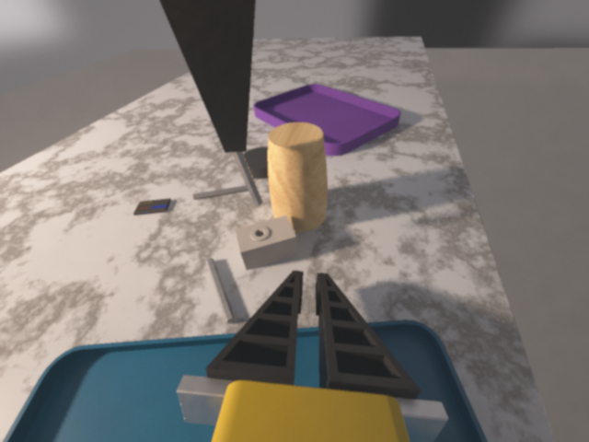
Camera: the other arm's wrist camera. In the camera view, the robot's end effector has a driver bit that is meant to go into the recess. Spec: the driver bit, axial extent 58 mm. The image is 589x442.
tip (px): (259, 203)
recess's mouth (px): (259, 232)
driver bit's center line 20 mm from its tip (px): (248, 178)
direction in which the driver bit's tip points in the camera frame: [0.28, 0.79, 0.54]
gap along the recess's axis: 29 mm
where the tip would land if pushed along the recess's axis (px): (265, 232)
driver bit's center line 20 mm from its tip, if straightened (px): (254, 180)
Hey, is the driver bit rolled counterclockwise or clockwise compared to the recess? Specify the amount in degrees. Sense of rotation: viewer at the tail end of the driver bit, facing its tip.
Unclear from this view: somewhere between 31° clockwise and 8° counterclockwise. A closer look or another angle would help.
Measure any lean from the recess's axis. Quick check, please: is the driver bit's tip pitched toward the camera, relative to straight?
Yes
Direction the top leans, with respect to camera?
Away from the camera.
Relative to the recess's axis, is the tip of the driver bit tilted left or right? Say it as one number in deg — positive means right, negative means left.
10
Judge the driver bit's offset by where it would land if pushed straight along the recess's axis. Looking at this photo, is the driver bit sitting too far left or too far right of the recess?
It's sitting too far right.
